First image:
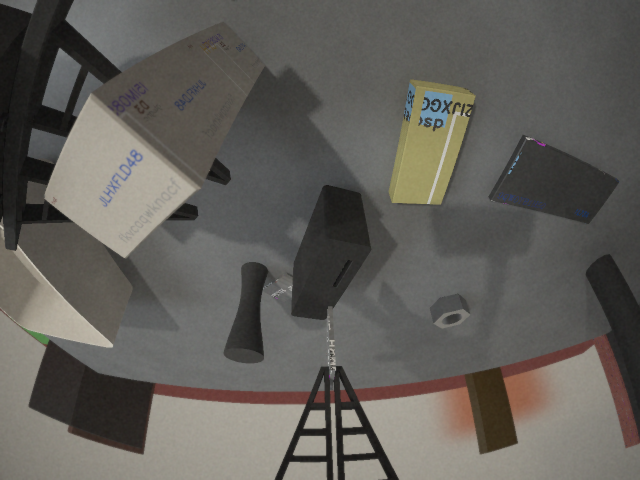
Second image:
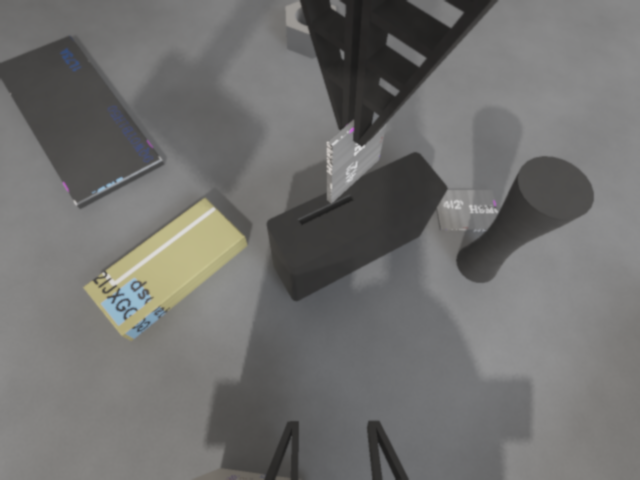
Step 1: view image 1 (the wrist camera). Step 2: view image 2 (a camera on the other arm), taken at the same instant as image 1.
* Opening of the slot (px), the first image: [341, 274]
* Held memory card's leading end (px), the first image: [329, 320]
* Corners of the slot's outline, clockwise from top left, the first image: [348, 260], [352, 261], [336, 287], [332, 287]
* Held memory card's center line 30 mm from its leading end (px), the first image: [331, 376]
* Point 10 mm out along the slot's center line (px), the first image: [343, 290]
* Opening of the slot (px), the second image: [326, 209]
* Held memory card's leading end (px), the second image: [353, 179]
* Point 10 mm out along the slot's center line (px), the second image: [327, 196]
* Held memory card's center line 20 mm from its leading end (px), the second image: [357, 144]
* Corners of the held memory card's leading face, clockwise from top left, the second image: [326, 199], [374, 156], [378, 160], [331, 203]
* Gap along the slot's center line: 25 mm
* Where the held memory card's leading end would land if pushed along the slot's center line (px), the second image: [346, 216]
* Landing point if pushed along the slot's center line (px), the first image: [327, 278]
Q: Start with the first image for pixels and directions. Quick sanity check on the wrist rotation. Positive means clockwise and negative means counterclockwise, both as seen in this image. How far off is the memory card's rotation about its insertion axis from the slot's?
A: -16°
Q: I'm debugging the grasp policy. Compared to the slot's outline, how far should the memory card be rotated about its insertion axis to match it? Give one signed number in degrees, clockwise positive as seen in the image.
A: 16°
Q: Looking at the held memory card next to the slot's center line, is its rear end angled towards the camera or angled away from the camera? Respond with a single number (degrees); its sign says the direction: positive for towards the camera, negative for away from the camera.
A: 5
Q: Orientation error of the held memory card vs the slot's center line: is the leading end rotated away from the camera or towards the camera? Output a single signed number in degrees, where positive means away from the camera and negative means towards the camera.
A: 5
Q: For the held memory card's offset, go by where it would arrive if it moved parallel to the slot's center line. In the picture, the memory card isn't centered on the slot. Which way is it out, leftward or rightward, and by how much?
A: Leftward, 8 mm
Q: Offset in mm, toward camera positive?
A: -3 mm
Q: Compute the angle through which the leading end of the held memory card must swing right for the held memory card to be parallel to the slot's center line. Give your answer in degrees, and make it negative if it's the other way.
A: 0
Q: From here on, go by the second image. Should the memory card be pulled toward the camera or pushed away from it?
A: pushed
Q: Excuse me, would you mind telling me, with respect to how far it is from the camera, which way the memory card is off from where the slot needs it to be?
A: Too near the camera
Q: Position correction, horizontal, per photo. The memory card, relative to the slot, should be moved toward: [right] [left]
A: Left
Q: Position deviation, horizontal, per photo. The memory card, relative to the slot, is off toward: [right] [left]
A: Right
